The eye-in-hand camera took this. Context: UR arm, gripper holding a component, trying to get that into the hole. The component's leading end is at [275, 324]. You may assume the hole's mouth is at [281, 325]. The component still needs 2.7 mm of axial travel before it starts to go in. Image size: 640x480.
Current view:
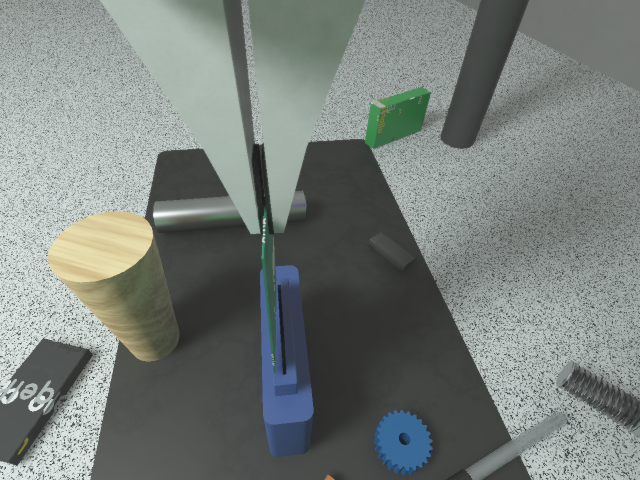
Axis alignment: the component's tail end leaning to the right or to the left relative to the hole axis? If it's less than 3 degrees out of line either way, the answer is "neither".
neither
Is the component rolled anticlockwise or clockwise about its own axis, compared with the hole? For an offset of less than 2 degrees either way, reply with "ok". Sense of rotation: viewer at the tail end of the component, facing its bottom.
clockwise
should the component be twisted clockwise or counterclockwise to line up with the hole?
counterclockwise
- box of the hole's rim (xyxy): [277, 285, 286, 372]
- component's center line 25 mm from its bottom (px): [273, 297]
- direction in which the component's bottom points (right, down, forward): [-0.03, 0.69, 0.72]
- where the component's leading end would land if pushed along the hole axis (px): [275, 327]
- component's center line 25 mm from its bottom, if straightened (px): [273, 297]
